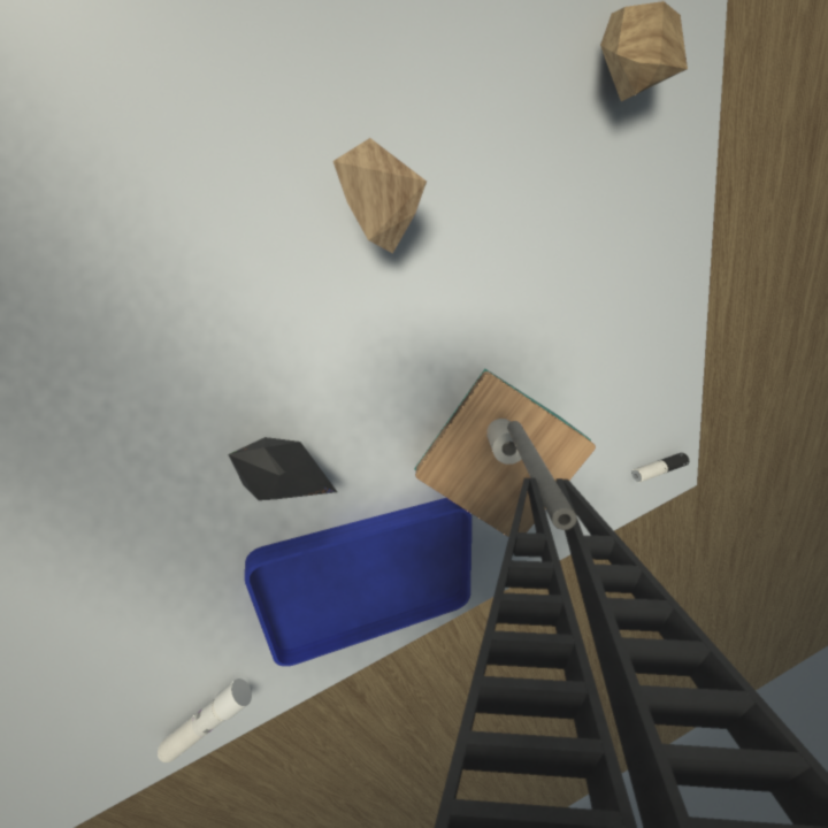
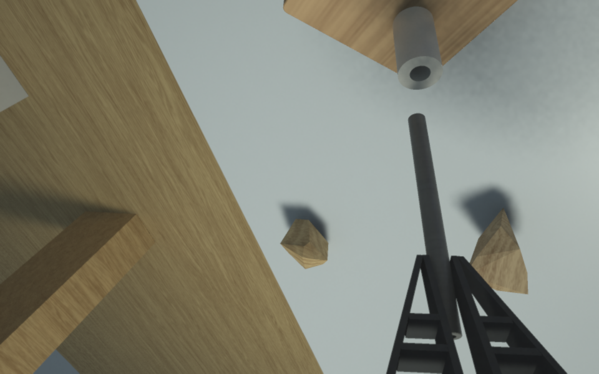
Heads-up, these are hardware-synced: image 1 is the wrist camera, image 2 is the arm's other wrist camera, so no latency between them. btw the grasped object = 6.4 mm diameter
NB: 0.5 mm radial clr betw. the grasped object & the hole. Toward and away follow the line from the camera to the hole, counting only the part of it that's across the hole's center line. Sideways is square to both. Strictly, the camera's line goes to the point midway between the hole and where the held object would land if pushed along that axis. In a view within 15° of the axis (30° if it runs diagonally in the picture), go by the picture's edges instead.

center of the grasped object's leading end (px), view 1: (514, 427)
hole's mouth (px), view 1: (509, 448)
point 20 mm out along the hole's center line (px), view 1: (516, 462)
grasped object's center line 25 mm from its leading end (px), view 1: (524, 446)
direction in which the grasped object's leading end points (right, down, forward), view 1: [0.07, -0.27, 0.96]
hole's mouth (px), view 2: (420, 73)
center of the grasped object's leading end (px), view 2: (416, 119)
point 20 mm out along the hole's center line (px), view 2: (426, 114)
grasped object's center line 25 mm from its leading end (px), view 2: (424, 172)
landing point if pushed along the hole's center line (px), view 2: (414, 99)
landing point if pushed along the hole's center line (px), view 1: (510, 421)

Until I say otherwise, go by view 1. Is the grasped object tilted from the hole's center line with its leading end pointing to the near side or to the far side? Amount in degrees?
1.9 degrees to the near side

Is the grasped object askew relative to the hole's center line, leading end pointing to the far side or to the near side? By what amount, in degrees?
1.9 degrees to the near side

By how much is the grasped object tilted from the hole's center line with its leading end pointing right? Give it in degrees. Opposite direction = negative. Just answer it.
+1.4

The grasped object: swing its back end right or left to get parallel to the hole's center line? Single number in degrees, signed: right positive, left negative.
+1.4

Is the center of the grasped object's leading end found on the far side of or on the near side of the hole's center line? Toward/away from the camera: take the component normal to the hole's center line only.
near side

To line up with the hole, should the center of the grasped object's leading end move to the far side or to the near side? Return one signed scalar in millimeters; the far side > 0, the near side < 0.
+11.3

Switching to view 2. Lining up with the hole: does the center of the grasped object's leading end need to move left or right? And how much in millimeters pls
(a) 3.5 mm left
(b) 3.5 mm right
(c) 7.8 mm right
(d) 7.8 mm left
b
